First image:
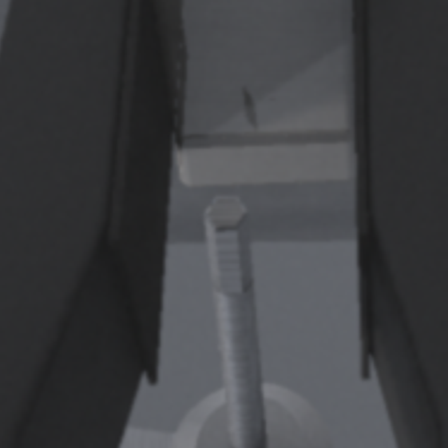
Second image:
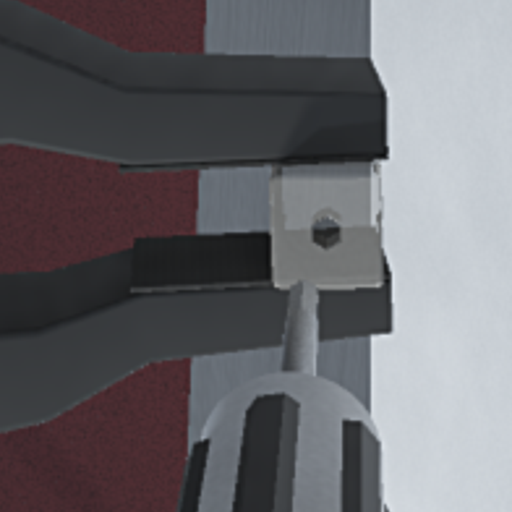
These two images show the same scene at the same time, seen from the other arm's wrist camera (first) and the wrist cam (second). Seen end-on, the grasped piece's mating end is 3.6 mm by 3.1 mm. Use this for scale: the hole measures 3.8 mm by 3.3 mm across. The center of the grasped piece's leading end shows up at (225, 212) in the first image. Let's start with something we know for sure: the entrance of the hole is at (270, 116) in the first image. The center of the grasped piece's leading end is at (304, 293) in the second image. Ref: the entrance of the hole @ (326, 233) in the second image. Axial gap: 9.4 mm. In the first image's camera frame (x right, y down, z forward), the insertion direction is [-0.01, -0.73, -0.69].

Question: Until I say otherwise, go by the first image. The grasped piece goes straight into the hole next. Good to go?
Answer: No. Move the grasped piece 4.4 mm right and 2.0 mm to the far side. Then slide it straight in.
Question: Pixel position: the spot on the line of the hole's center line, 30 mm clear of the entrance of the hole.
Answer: (288, 313)
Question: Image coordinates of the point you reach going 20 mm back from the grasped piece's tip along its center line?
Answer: (238, 336)
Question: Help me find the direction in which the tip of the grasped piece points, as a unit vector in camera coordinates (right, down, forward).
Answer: [0.00, -0.73, -0.69]
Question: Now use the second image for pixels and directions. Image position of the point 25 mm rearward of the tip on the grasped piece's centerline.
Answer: (297, 377)
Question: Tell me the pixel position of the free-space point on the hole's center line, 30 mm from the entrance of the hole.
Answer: (321, 318)
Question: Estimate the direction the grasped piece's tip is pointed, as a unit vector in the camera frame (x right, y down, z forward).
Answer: [-0.03, -0.50, 0.86]
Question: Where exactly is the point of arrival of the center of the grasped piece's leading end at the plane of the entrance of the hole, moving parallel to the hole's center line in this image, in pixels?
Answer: (306, 267)
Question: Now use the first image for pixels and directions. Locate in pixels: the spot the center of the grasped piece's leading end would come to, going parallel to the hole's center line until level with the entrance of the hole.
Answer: (217, 144)
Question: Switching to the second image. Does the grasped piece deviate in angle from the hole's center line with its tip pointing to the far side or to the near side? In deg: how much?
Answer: Near side, 0.9°
